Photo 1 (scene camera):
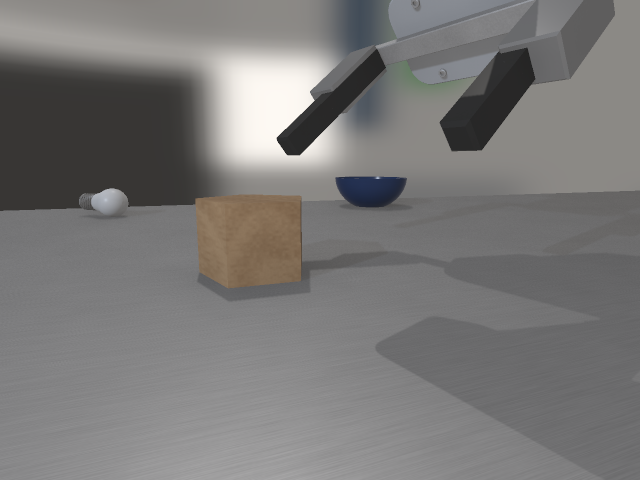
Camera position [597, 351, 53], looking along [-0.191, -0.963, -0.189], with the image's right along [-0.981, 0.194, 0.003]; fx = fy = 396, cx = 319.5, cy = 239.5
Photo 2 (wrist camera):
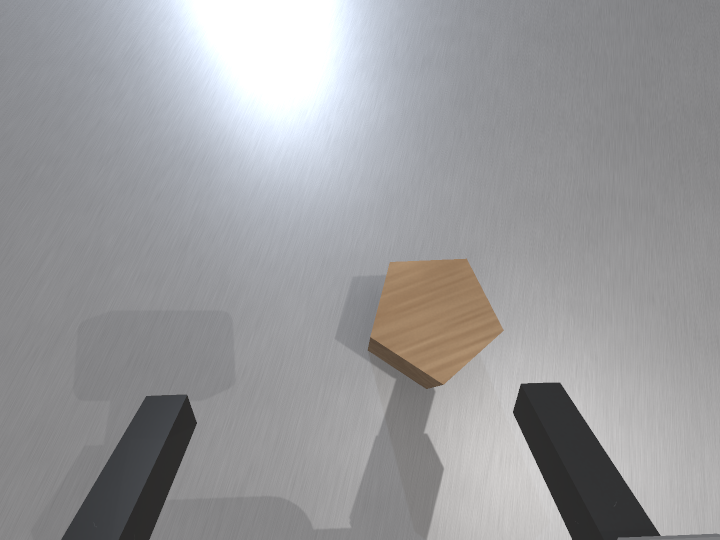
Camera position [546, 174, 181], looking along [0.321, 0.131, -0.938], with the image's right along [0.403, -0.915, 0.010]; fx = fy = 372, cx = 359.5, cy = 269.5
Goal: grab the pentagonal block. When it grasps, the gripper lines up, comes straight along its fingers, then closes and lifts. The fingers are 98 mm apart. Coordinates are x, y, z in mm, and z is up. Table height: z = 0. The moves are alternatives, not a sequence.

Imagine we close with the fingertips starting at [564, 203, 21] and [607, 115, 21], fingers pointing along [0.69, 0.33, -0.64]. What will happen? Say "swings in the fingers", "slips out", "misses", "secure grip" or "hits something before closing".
secure grip

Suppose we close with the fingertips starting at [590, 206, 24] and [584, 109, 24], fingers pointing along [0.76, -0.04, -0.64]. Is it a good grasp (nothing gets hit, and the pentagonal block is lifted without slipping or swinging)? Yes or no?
Yes

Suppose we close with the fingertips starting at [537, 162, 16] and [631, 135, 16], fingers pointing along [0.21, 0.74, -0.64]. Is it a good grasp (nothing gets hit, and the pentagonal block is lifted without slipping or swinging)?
Yes.

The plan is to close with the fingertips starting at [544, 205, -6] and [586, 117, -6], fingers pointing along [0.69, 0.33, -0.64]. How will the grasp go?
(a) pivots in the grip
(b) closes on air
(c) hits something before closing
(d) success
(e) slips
c

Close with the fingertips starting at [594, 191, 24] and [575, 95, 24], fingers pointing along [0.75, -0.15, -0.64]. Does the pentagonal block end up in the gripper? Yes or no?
Yes

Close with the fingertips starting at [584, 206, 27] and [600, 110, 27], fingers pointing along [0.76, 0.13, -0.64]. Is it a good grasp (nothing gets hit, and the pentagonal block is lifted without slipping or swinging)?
Yes
